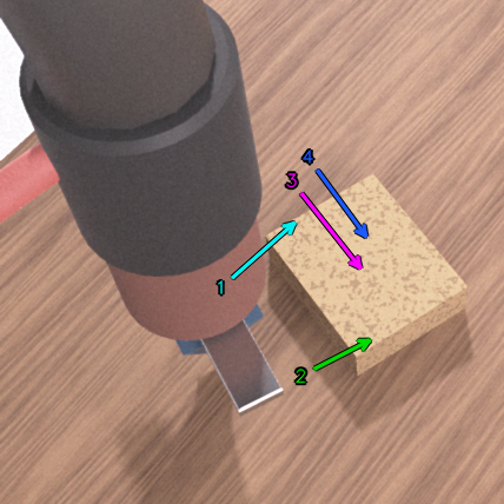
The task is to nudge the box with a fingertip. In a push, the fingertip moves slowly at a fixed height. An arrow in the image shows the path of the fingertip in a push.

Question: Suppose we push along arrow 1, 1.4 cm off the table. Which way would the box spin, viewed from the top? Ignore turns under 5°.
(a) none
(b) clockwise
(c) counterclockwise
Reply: b
